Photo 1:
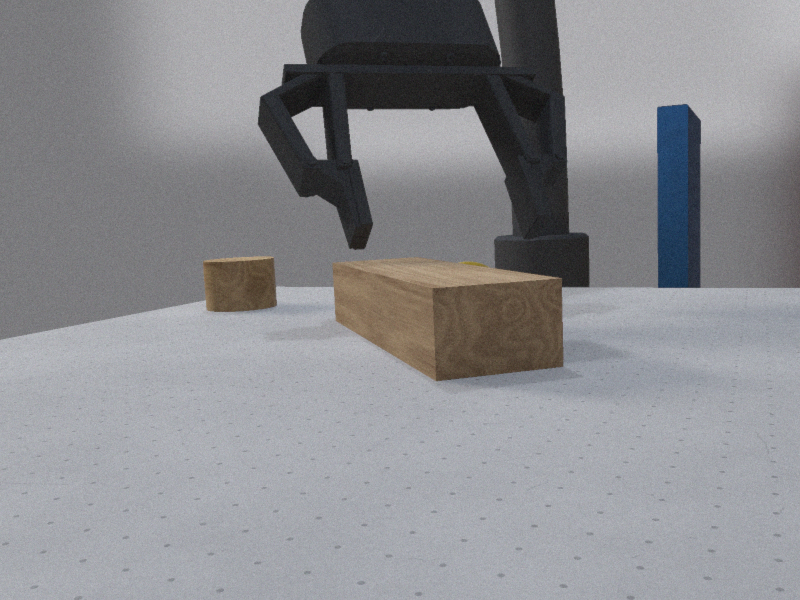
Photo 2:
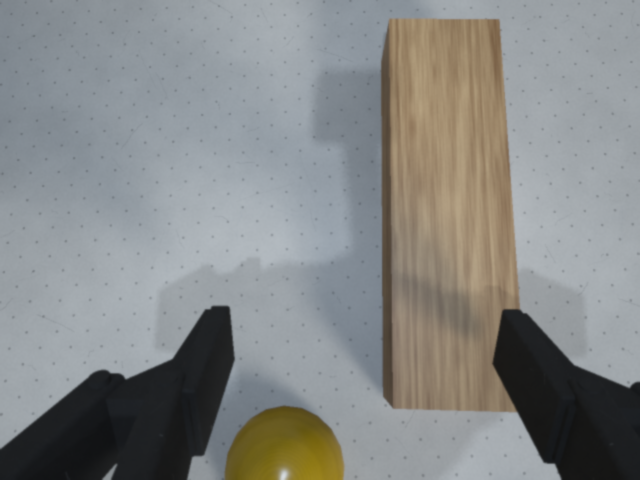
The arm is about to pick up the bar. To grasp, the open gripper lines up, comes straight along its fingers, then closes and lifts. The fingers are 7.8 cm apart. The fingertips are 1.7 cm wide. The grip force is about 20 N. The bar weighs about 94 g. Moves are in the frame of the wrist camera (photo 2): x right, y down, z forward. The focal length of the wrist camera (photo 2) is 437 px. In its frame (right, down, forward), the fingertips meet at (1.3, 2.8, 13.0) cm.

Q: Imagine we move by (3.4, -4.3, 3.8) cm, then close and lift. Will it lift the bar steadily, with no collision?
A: Yes.

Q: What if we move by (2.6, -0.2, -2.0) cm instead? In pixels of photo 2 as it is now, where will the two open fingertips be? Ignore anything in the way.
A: (320, 342) and (634, 346)

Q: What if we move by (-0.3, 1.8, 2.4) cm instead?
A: (238, 368) and (461, 372)

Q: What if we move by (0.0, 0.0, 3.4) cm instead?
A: (251, 314) and (459, 316)

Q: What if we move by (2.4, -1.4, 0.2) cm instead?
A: (312, 286) and (573, 289)

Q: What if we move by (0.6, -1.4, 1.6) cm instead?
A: (258, 280) and (493, 283)
